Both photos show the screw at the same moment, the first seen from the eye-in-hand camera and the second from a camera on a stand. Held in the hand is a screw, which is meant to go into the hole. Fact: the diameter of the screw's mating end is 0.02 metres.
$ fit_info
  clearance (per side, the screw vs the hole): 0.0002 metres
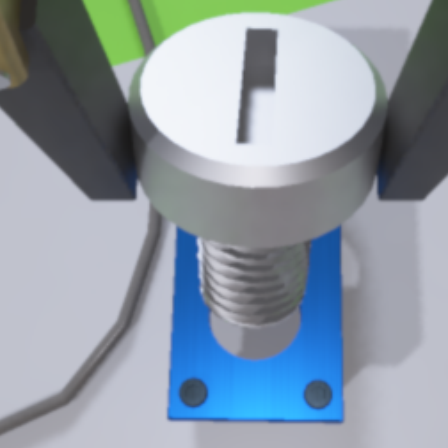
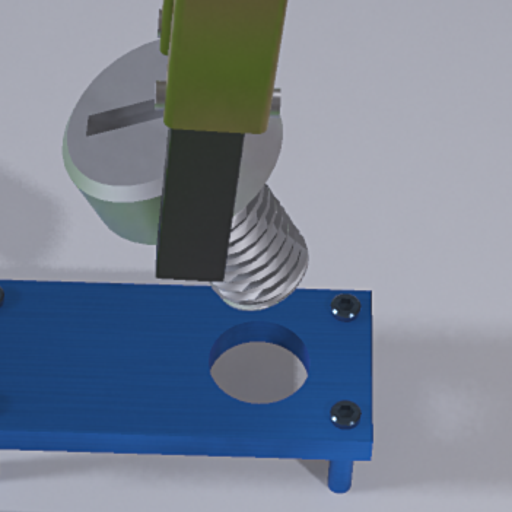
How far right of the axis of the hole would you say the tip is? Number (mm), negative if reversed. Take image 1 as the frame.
0

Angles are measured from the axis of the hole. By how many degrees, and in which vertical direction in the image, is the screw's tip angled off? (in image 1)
25° down

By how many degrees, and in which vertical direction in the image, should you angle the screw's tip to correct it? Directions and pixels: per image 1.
25° up

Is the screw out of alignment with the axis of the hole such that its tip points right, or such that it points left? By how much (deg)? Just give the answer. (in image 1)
1° left

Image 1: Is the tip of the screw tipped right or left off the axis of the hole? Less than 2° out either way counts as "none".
none

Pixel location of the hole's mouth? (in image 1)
(255, 313)

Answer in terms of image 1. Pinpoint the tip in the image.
(253, 286)

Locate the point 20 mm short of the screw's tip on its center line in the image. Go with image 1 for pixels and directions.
(255, 216)

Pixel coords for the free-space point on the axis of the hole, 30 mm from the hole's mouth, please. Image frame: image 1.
(253, 285)

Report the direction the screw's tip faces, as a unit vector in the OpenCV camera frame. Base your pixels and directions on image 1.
[-0.02, 0.69, 0.73]

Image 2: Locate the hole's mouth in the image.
(259, 361)

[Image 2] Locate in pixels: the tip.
(263, 271)

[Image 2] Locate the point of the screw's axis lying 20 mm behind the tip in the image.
(221, 209)

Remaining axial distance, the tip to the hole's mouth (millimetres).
30 mm

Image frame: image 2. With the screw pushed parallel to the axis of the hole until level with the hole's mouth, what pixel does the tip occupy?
(260, 361)

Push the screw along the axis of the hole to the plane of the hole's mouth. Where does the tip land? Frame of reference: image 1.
(255, 314)

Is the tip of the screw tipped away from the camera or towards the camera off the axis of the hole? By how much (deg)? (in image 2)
1° towards
